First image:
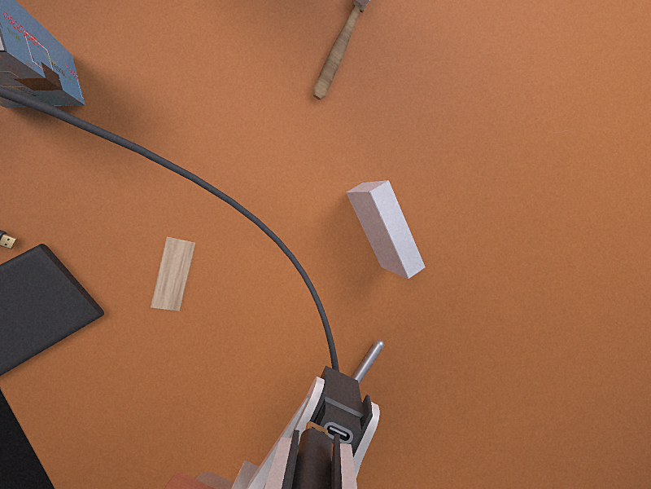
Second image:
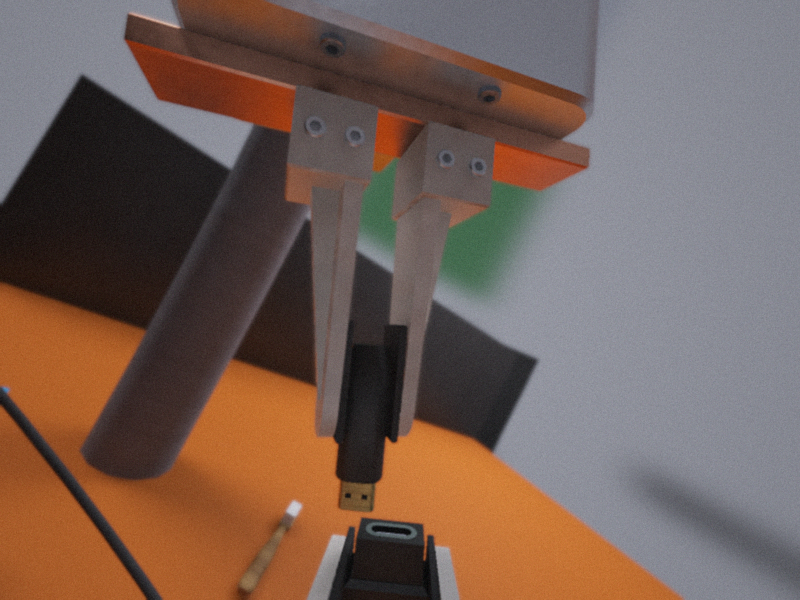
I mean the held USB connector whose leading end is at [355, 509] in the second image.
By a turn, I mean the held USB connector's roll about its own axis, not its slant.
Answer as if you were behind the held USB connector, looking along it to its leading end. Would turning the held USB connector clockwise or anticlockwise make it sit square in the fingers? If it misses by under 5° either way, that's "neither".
anticlockwise
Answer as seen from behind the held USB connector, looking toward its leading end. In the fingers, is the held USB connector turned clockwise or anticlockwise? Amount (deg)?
clockwise, 20°
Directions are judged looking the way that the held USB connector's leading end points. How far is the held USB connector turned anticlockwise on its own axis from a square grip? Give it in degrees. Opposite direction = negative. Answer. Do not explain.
-20
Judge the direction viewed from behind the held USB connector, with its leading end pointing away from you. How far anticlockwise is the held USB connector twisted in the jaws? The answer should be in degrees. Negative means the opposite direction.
-20
